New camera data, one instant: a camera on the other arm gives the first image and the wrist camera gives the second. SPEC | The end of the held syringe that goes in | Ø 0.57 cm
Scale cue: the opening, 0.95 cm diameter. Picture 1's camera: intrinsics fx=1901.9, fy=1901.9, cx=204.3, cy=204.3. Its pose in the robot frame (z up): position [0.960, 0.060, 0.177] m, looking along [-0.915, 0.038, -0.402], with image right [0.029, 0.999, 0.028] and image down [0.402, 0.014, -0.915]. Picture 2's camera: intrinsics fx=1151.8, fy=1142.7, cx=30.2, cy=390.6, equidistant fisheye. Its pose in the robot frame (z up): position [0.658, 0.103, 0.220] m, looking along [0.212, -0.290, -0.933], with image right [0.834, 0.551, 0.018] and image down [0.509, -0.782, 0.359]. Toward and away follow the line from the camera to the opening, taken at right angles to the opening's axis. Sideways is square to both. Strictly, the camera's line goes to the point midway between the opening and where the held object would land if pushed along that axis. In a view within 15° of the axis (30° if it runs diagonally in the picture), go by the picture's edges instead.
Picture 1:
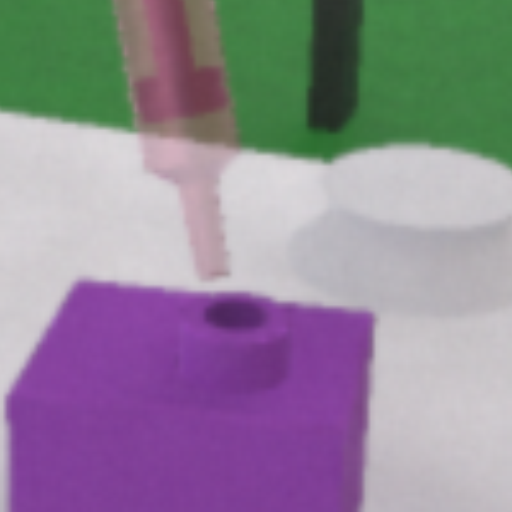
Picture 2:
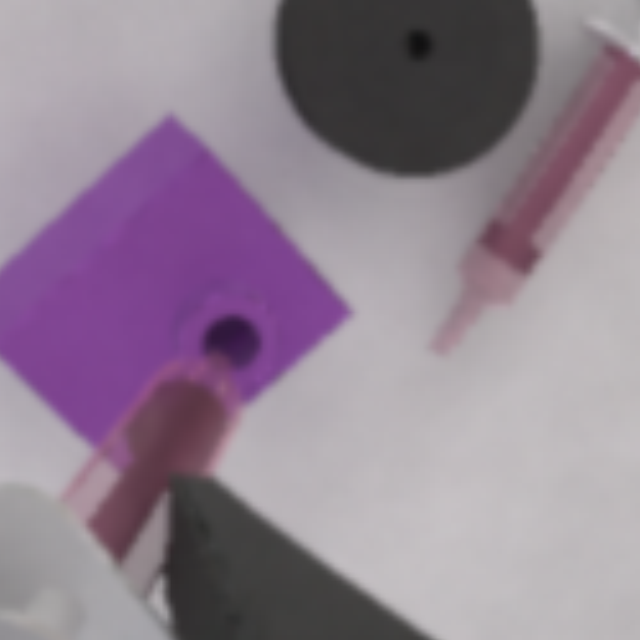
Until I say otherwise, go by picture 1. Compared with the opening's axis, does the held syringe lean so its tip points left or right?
right
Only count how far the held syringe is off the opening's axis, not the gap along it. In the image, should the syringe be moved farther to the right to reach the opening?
Yes
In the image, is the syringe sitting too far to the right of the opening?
No
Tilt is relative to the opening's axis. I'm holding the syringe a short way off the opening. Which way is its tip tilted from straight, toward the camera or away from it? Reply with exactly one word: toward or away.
toward
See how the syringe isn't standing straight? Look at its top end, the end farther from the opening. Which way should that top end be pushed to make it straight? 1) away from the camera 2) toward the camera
2
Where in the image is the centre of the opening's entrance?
(235, 315)
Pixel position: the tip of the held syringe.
(213, 276)
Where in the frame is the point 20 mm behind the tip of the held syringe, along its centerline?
(188, 138)
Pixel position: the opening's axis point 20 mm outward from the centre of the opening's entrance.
(240, 187)
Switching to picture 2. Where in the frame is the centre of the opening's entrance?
(231, 344)
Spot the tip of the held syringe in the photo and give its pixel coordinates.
(218, 368)
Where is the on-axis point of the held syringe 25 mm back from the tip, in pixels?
(180, 427)
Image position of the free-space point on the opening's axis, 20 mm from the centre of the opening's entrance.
(256, 389)
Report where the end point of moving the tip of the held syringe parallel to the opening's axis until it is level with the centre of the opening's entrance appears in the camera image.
(212, 356)
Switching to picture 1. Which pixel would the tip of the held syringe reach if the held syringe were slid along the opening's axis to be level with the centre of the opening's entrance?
(212, 310)
